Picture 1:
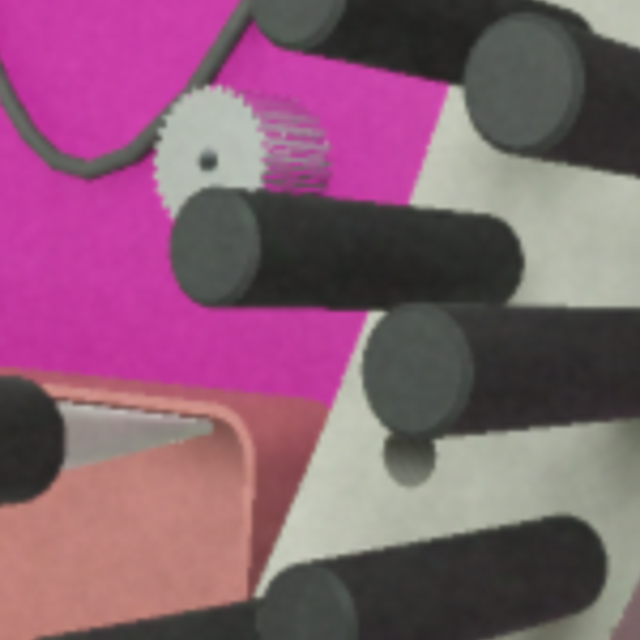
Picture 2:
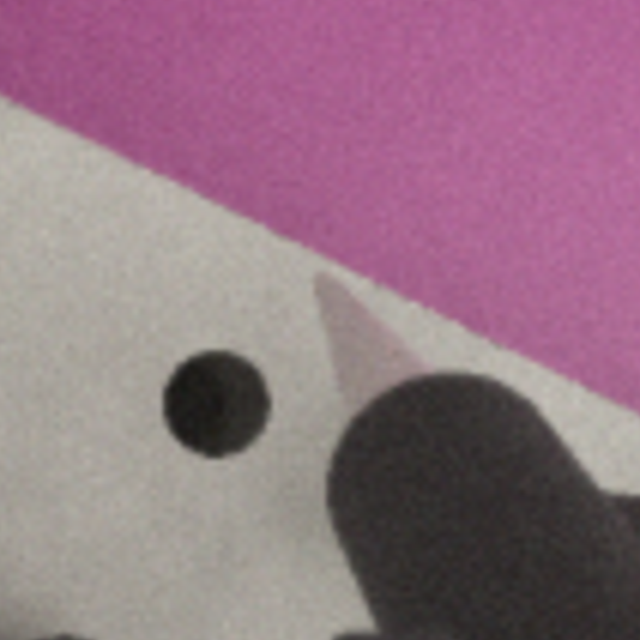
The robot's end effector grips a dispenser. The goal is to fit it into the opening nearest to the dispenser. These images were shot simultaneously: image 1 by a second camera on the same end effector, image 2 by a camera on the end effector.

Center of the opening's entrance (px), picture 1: [409, 454]
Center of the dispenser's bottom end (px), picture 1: [206, 427]
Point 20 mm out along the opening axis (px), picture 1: [338, 462]
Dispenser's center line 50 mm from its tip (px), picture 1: [35, 438]
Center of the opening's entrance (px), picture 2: [216, 403]
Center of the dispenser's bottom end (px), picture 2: [324, 282]
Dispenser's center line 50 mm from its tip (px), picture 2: [430, 461]
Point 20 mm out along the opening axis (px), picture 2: [233, 403]
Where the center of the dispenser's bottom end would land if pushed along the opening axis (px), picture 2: [276, 301]
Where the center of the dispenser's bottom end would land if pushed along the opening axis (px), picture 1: [360, 416]

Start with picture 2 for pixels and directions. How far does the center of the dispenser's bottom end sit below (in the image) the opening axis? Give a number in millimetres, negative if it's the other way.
-10.3

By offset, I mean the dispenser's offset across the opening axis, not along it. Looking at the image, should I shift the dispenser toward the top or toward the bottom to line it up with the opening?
Shift it toward the bottom of the image.

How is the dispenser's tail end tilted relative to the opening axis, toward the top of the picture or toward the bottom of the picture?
Down

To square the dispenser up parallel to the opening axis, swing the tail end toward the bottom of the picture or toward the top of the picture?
Up

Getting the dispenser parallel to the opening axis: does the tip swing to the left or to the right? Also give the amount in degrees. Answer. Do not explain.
Right, 1°

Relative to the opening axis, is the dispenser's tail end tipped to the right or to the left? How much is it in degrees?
Right, 1°

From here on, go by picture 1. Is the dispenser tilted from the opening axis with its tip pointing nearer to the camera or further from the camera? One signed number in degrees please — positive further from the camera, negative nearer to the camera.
17

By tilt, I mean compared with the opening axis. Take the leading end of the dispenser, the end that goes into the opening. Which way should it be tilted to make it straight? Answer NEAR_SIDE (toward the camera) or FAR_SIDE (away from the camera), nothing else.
NEAR_SIDE
